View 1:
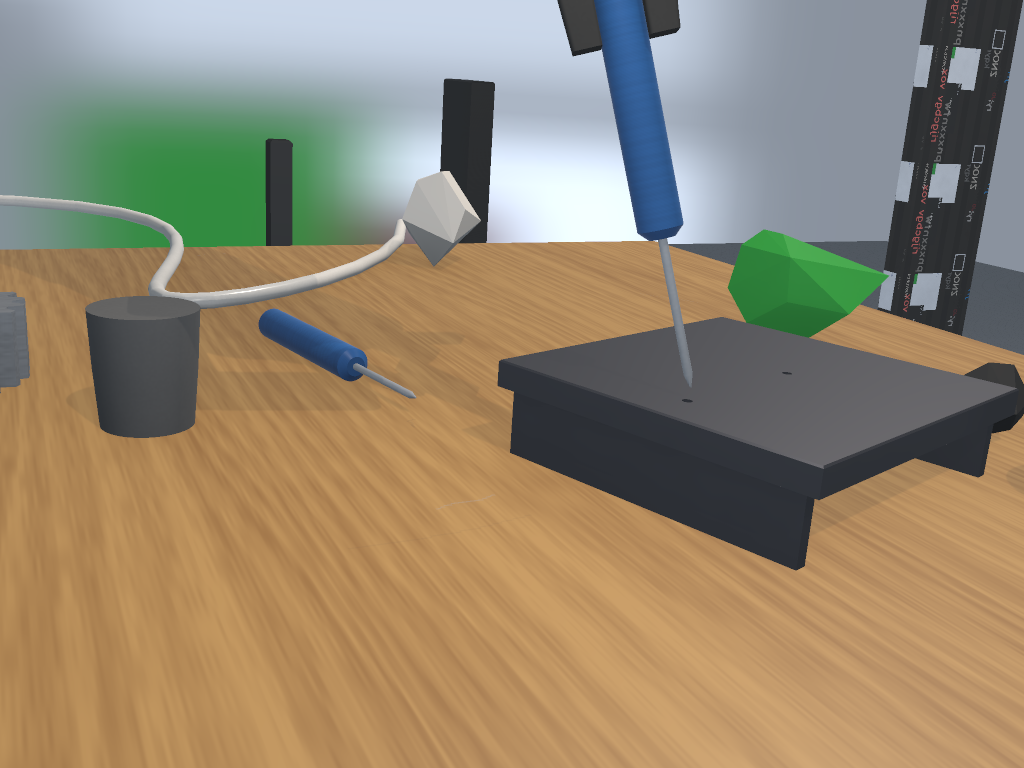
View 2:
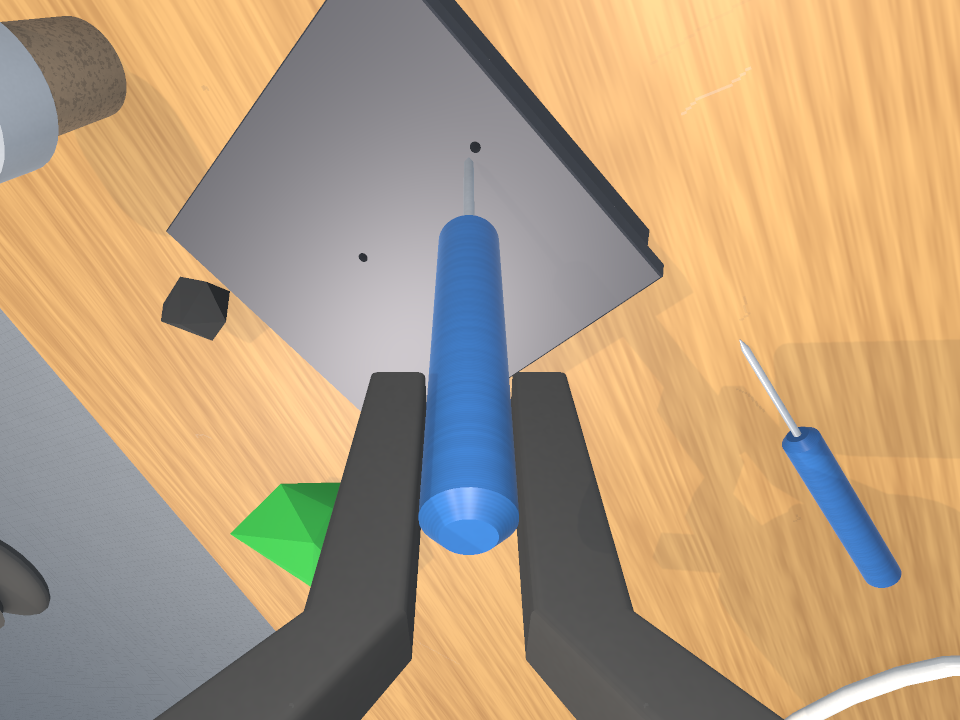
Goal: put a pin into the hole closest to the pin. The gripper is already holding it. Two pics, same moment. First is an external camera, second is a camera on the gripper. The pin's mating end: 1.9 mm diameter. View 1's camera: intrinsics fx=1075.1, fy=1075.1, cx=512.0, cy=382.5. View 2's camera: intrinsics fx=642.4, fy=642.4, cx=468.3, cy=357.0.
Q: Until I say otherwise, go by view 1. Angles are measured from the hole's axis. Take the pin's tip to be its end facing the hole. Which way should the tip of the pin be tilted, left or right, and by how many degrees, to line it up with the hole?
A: Left, 16.5 degrees

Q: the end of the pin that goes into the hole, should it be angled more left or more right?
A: left

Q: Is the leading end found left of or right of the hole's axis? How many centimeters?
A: right, 0.04 cm

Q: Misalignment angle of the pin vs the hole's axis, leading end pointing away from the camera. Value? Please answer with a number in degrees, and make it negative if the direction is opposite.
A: -3.1

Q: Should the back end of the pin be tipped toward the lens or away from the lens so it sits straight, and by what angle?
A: Toward the lens, 3.1°

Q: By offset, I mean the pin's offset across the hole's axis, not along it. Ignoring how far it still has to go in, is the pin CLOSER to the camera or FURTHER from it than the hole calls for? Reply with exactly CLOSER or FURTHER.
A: FURTHER

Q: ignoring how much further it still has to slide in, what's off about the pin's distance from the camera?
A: it's too far
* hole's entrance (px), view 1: [687, 400]
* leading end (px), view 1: [690, 387]
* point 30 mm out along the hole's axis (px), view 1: [702, 259]
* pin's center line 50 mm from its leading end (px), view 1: [645, 149]
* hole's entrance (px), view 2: [475, 147]
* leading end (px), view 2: [468, 158]
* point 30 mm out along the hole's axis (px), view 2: [426, 197]
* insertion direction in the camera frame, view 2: [0.27, -0.54, 0.80]
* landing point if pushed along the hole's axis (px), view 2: [472, 154]
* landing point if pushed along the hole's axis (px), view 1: [689, 398]

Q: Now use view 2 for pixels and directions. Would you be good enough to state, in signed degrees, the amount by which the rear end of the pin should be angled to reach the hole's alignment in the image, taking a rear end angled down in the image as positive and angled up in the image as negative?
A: -5.6°

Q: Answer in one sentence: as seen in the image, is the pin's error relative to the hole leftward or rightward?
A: Its error is leftward.

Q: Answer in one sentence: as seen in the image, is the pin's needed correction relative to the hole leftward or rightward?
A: Its needed correction is rightward.
